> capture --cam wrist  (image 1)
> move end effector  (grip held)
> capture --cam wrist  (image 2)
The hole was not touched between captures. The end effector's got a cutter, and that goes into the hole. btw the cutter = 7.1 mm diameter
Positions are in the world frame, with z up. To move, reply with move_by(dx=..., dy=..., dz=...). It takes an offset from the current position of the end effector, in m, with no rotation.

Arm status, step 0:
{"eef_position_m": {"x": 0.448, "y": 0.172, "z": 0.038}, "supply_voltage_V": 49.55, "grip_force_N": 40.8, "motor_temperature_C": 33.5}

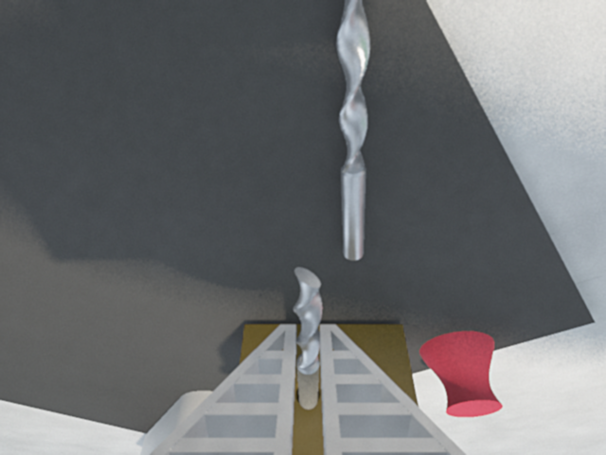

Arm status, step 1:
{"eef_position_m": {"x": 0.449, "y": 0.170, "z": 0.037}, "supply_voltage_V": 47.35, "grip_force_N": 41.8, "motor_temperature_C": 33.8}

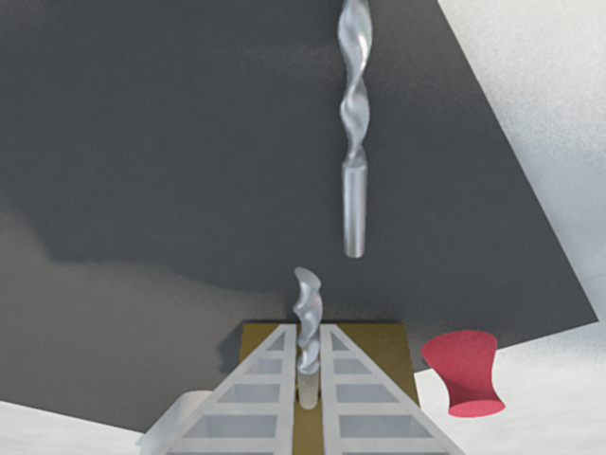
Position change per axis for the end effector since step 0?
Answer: {"x": 0.001, "y": -0.002, "z": -0.001}
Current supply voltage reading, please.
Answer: 47.35 V
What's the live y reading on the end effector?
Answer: 0.170 m
